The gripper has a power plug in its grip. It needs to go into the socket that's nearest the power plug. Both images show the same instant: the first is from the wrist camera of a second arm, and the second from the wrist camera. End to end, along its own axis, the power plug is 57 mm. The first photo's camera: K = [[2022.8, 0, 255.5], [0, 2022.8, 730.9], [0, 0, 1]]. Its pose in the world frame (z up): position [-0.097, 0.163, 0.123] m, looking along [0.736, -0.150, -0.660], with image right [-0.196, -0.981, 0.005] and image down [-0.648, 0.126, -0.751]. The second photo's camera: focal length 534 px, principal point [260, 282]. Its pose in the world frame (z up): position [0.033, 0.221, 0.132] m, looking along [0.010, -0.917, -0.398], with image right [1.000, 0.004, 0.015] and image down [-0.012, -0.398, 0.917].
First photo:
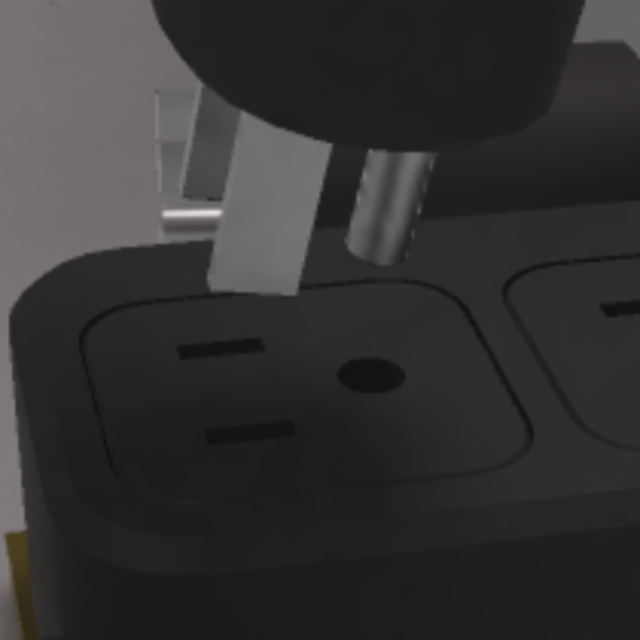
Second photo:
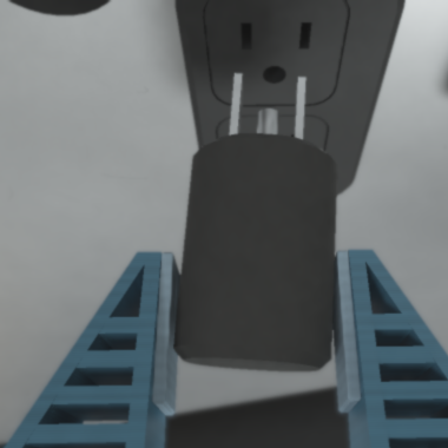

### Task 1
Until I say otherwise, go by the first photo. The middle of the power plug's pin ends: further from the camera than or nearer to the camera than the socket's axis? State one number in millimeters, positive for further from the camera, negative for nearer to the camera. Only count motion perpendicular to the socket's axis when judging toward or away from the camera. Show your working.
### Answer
The first photo: tip at [301, 248], socket at [299, 382]
The second photo: tip at [269, 97], socket at [275, 55]
Let g be the gap along the axis, d the offset away from the first photo's camera, and s the offset to the right in the first photo
s ≈ -0.1 mm
In the first photo it looks 9.9 mm out along the axis: 0.85 g + 0.52 d = 9.9
In the second photo it looks -1.5 mm across the axis (right is positive): 0.96 d - 0.28 s = -1.5
Solving: g = 12.6 mm, d = -1.6 mm
=> -1.6
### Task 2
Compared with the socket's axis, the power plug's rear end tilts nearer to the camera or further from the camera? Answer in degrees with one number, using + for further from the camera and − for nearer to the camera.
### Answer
-2
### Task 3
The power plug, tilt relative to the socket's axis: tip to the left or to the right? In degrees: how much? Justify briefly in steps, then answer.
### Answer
Tip at [301, 248]
10 mm back along its center line: [329, 126]
If it were straight, that would be at [303, 121]
The difference has a component of 26.3 px to the right
At about 14.03 px/mm, that's 26.3 / 14.03 = 1.9 mm
Its rear end leans asin(1.9 / 10) = 11° that way, so its tip points to the left
=> Left, 11 deg
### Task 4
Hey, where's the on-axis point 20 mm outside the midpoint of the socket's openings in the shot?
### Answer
[304, 145]
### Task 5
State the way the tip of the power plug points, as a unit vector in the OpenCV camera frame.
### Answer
[-0.19, 0.71, 0.68]
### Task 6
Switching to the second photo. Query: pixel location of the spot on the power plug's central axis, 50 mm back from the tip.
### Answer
[254, 328]
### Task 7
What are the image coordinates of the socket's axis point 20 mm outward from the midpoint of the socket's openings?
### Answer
[277, 126]
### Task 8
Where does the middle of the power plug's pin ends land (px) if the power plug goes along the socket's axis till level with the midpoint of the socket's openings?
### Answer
[268, 53]
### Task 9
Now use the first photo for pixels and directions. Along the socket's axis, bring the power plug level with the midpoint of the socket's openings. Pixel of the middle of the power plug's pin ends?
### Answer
[297, 393]
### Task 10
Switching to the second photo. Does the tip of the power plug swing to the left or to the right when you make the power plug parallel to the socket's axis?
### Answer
Left
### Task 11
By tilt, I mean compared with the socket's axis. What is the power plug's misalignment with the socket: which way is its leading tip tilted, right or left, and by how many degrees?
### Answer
Right, 5 degrees
